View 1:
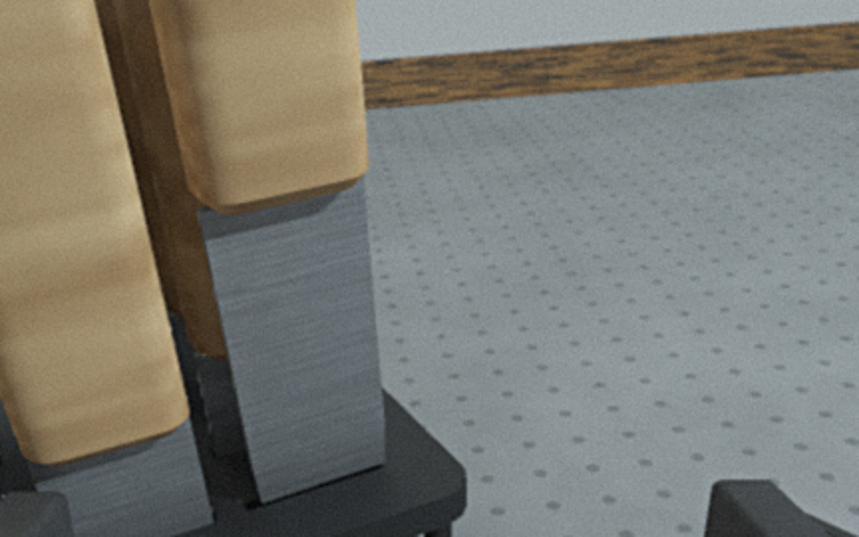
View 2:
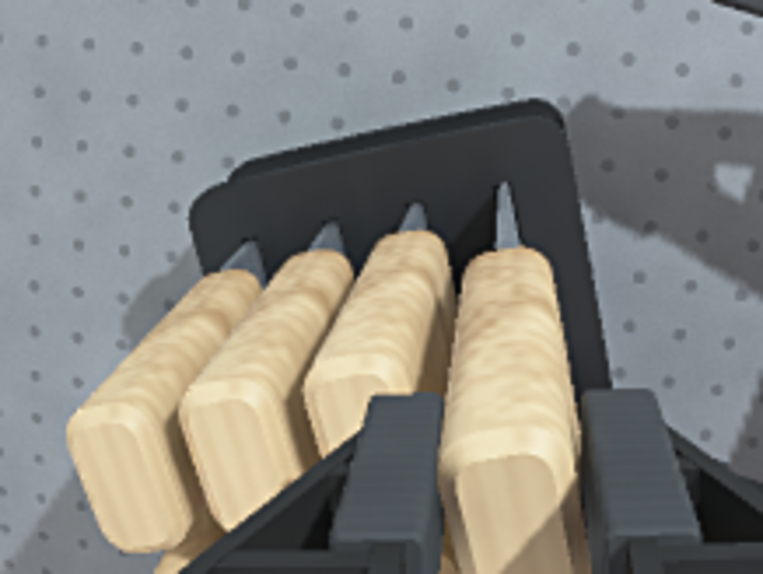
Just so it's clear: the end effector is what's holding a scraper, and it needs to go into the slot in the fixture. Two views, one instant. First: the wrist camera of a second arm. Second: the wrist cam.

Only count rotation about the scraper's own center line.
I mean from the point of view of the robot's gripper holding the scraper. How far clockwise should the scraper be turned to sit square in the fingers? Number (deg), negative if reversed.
10
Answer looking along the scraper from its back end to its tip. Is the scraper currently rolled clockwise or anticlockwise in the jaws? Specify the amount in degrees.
Anticlockwise, 10°
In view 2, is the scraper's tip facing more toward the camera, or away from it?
Away
